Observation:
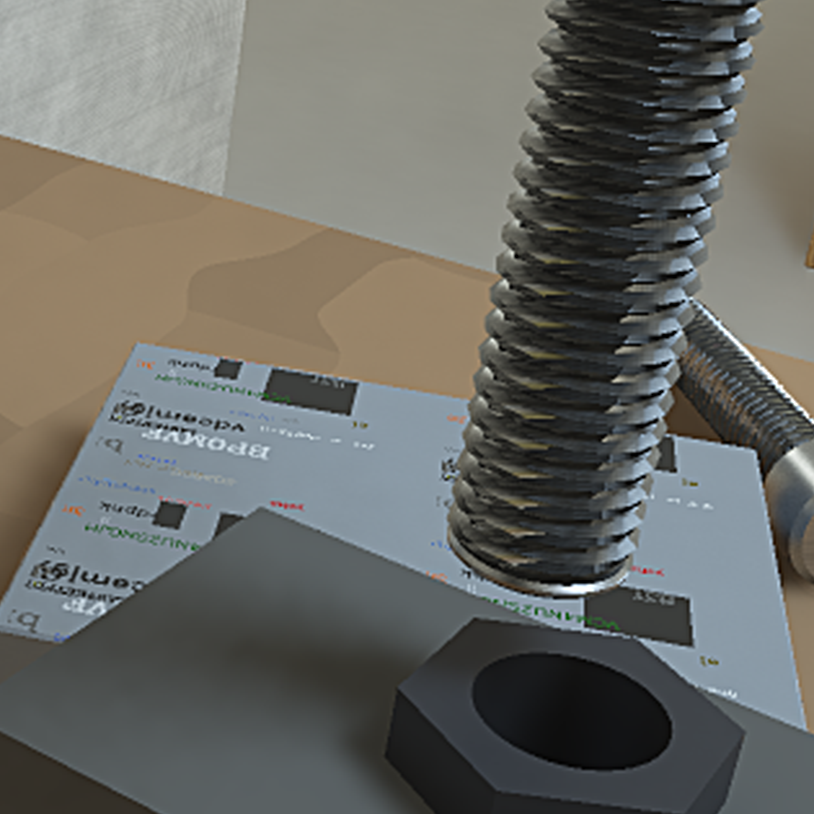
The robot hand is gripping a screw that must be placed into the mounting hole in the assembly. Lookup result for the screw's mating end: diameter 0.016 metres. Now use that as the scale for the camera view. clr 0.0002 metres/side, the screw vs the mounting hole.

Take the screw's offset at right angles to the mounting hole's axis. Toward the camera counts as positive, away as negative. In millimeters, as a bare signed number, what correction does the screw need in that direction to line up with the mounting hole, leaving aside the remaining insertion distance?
7.7

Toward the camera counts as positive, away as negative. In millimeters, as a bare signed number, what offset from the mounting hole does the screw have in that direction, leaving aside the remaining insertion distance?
-7.7

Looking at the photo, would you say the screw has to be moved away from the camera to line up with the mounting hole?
No

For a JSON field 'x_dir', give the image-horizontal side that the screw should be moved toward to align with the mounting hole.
right

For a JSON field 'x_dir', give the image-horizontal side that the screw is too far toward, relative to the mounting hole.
left
